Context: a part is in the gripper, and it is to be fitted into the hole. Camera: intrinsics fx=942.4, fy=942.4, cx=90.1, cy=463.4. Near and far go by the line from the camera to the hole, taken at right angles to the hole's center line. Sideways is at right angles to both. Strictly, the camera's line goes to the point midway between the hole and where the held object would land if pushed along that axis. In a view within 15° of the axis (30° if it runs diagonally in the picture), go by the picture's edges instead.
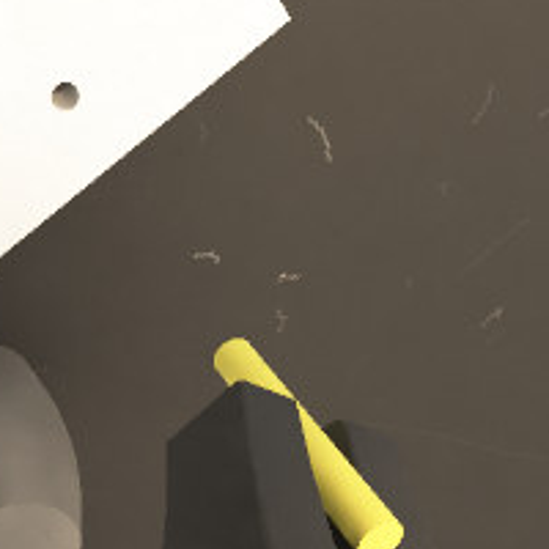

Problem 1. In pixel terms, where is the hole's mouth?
(65, 96)

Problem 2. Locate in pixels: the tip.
(232, 356)

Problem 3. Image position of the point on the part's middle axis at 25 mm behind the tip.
(357, 513)

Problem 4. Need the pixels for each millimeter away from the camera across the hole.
5.7

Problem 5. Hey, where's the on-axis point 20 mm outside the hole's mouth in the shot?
(85, 136)

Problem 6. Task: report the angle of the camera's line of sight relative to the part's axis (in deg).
44°

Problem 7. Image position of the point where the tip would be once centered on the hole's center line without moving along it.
(202, 359)

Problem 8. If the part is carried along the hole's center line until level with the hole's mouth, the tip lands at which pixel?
(83, 95)

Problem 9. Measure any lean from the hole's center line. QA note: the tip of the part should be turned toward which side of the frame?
Right

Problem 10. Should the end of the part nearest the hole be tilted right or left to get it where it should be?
right

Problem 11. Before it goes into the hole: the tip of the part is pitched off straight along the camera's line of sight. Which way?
Toward the lens

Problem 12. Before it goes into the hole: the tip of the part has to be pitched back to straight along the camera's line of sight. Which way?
Away from the lens
